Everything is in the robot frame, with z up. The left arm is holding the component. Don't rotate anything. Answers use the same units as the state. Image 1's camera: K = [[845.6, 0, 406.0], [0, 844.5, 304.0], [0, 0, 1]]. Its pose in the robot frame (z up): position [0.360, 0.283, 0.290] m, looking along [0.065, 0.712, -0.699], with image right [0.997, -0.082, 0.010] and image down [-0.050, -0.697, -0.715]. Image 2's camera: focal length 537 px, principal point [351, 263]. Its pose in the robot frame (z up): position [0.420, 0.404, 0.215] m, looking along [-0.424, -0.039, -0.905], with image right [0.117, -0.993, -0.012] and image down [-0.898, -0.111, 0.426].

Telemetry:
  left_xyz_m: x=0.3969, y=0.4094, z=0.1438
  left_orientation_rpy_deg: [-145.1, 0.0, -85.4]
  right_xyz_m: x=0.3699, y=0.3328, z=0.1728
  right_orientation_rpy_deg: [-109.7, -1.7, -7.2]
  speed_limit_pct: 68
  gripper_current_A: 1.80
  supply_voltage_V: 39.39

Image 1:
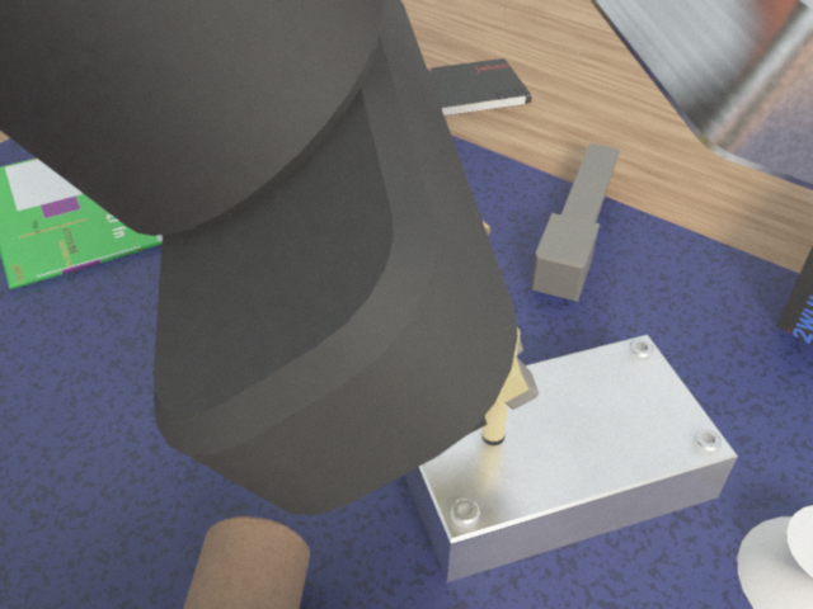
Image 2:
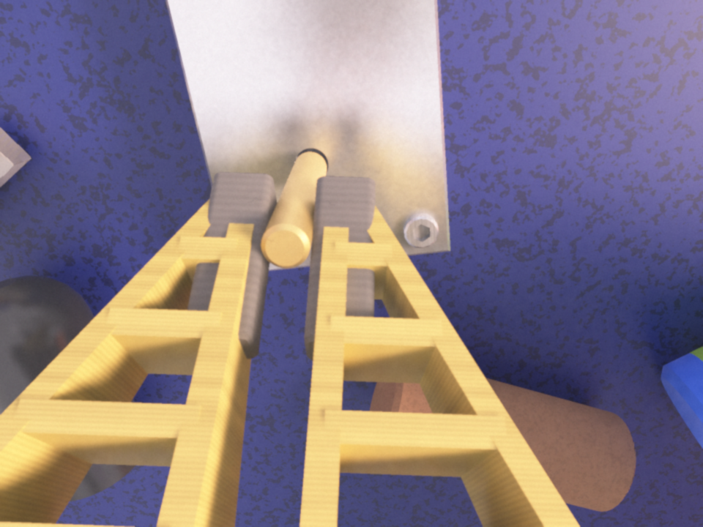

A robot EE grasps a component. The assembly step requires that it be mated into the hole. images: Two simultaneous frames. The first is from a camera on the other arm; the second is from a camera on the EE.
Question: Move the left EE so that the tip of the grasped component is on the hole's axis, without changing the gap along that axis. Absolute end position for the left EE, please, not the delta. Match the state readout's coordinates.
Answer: x=0.3970, y=0.4093, z=0.1438
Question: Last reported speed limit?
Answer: 68%
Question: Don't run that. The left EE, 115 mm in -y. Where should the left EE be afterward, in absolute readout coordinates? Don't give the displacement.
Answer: x=0.3969, y=0.2944, z=0.1438
